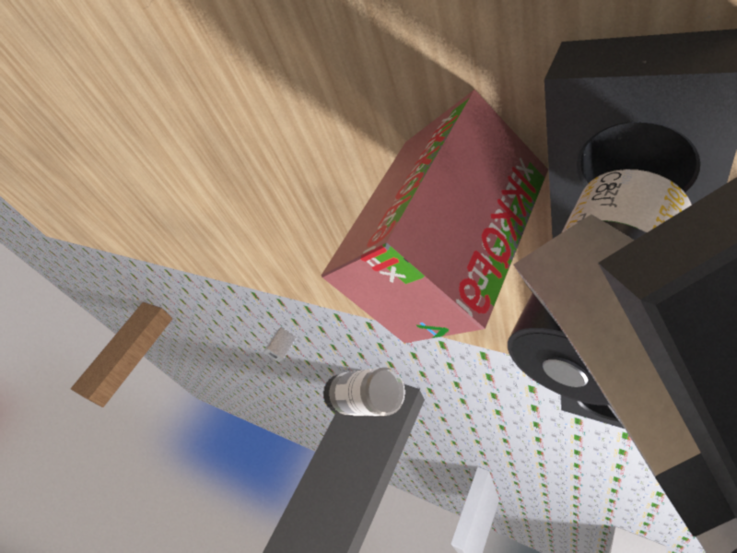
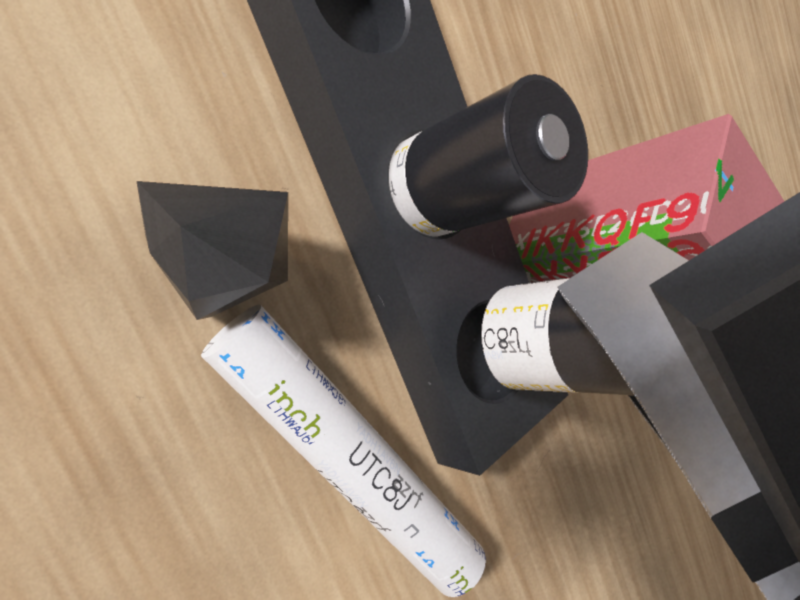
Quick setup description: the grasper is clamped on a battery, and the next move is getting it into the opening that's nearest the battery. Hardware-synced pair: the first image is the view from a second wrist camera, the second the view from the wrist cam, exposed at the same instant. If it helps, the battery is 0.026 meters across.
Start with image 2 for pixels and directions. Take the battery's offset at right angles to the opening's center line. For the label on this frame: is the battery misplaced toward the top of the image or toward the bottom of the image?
Top

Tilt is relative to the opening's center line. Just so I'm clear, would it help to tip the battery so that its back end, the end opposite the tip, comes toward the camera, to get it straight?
Yes

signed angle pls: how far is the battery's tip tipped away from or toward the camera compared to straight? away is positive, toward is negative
-6°

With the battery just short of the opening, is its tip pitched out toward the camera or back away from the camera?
Out toward the camera

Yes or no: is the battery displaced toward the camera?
Yes

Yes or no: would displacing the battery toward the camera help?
No

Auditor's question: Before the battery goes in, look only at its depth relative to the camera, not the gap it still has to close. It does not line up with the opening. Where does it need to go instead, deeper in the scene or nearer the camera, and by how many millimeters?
Deeper in the scene, 4 mm
